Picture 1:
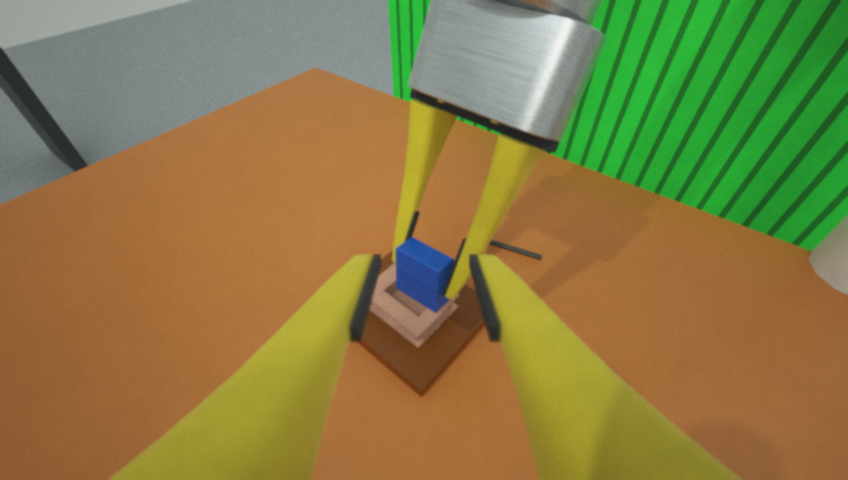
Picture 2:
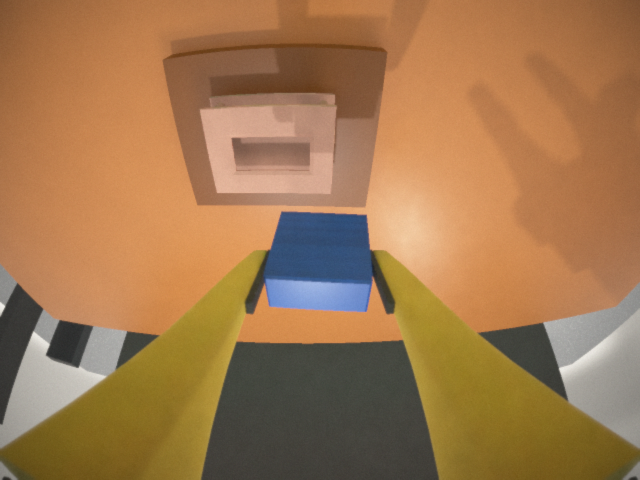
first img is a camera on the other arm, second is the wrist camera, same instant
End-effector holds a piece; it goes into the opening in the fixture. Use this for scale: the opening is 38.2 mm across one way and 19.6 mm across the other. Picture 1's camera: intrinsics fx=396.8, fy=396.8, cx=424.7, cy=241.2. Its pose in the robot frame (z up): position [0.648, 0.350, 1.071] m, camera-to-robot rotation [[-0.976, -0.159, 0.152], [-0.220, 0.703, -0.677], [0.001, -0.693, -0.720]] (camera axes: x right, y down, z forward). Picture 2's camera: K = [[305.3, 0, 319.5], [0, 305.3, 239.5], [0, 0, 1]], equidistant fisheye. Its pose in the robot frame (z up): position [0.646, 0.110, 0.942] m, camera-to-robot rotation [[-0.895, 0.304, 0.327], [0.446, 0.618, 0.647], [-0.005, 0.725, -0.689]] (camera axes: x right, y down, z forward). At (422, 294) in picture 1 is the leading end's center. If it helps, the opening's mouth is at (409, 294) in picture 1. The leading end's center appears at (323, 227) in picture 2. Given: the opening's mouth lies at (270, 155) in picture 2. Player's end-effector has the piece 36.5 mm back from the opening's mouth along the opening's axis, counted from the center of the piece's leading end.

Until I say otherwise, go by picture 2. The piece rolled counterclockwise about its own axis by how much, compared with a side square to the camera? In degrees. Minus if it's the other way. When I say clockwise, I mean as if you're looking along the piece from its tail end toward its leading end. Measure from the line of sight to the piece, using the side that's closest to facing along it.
4

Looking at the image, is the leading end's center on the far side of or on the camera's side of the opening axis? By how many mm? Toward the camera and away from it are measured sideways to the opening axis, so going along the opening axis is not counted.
10.0 mm to the far side

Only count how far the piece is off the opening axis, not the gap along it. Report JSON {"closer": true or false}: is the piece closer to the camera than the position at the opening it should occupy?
{"closer": false}

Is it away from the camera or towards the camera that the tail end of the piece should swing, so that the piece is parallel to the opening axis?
Away

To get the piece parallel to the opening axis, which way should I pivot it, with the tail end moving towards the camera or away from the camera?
Away

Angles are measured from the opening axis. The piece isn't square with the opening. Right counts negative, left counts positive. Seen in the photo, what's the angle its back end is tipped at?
4°

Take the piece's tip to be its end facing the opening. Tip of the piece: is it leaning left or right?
Right.

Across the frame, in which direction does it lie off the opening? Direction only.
right

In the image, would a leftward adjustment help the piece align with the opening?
Yes
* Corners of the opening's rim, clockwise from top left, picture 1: (383, 289), (400, 275), (435, 299), (418, 315)
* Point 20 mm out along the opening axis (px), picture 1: (408, 278)
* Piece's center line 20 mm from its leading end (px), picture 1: (423, 273)
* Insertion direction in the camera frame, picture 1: [0.00, 0.69, 0.72]
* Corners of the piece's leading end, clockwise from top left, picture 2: (283, 211), (364, 215), (361, 242), (286, 238)
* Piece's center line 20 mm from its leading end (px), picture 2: (320, 259)
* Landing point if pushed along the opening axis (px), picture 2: (323, 177)
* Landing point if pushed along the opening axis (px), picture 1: (423, 323)

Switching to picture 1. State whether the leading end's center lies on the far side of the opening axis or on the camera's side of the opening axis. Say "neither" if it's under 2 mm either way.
Camera's side

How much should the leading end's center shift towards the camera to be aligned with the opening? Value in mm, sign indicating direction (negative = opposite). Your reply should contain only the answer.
-27.5
